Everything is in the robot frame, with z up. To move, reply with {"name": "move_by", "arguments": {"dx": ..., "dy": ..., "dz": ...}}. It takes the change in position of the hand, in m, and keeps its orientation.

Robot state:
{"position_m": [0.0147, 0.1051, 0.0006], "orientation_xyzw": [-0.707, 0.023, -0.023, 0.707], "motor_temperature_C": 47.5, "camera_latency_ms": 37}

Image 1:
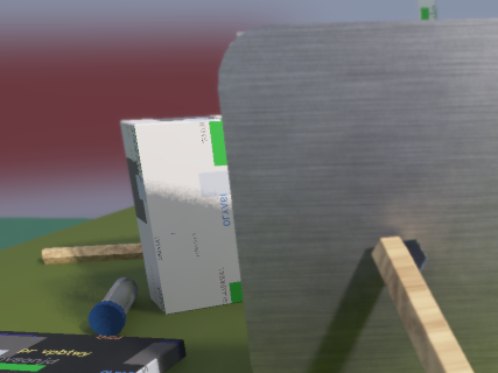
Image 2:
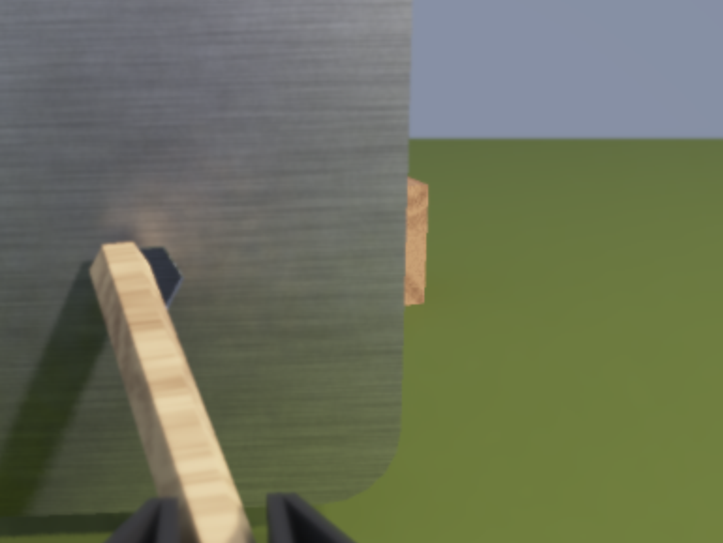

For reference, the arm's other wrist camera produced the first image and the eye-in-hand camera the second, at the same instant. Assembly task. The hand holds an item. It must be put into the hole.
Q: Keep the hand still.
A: {"name": "move_by", "arguments": {"dx": 0.0000, "dy": 0.0000, "dz": 0.0000}}
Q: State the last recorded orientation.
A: [-0.707, 0.023, -0.023, 0.707]
